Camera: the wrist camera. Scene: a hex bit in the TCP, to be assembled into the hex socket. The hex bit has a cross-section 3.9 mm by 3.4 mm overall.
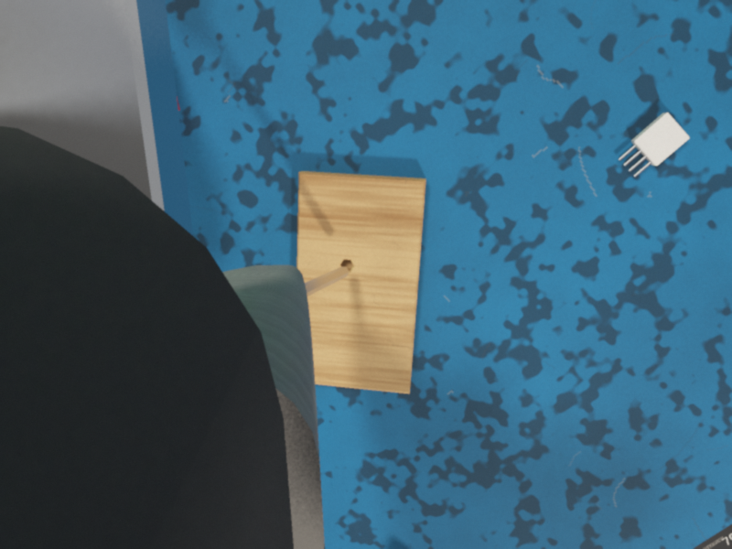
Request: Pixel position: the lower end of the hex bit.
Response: (344, 271)
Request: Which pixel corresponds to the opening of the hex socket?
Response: (346, 265)
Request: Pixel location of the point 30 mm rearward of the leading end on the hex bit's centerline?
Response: (311, 287)
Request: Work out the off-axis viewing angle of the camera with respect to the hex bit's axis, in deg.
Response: 21°
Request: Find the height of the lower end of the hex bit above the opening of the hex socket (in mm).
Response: 10 mm
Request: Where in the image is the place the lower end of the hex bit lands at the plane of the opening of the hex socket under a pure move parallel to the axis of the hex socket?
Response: (348, 265)
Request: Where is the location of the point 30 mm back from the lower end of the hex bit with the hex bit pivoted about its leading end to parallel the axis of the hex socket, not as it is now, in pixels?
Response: (327, 295)
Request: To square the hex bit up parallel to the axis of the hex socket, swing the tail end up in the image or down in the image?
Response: Down
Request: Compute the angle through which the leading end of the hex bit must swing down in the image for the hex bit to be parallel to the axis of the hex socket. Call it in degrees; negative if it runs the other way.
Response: -4
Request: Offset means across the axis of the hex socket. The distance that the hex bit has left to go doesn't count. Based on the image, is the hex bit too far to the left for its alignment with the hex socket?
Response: No
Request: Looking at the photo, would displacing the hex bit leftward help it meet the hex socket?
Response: Yes
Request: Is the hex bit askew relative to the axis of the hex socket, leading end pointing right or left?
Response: Right
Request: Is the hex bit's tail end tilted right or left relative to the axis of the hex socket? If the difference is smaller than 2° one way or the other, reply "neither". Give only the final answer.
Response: Left
